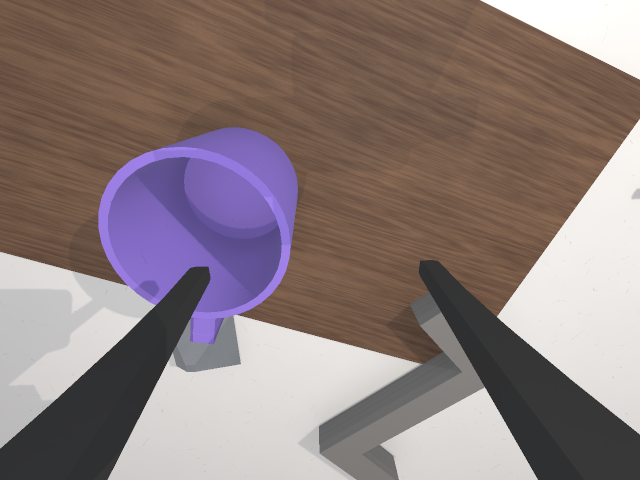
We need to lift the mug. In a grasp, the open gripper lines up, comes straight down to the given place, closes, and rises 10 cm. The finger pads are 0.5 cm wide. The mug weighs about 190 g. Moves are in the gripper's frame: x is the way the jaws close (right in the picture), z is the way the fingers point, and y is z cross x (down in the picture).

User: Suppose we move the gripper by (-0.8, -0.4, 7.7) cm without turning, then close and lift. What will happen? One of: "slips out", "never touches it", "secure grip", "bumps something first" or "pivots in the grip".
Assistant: secure grip

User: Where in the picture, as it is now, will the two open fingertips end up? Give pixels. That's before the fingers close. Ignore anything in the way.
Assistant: (237, 191) and (359, 188)

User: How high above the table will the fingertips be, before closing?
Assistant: 3.7 cm

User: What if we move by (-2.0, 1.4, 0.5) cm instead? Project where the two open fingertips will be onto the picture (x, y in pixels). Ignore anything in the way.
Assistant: (161, 303) and (351, 297)

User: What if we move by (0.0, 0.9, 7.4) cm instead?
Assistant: (253, 216) and (373, 213)

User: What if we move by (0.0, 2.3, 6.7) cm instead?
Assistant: (253, 245) and (374, 242)
